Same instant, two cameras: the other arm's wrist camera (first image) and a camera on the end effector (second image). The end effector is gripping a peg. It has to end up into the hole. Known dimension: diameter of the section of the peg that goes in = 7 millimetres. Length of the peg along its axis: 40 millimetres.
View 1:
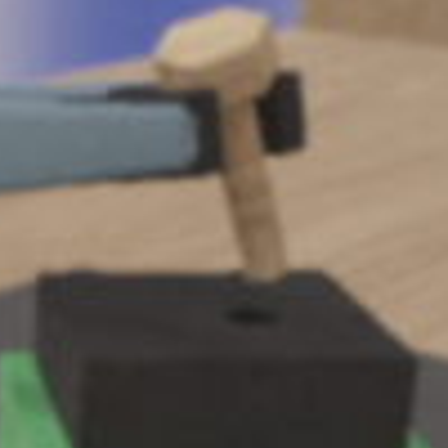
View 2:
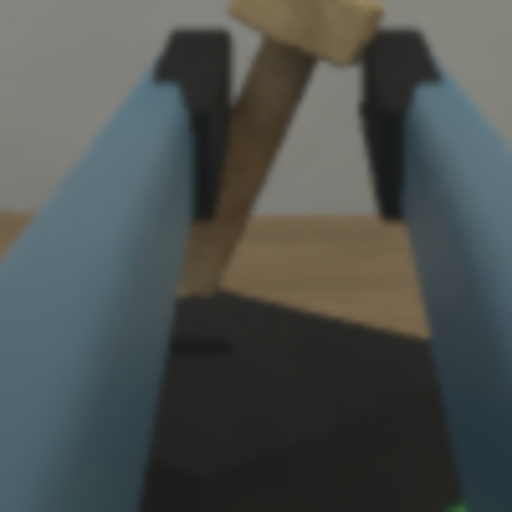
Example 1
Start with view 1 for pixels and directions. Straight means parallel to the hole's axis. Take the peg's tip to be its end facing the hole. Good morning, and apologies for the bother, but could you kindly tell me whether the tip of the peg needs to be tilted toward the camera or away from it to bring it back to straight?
Toward
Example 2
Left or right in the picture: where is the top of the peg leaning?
Left
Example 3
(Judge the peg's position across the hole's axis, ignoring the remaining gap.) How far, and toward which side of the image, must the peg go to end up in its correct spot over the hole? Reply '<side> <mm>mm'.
left 1.7mm
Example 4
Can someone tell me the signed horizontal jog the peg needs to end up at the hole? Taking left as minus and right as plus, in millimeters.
-1.7 mm
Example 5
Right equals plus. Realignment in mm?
-1.7 mm
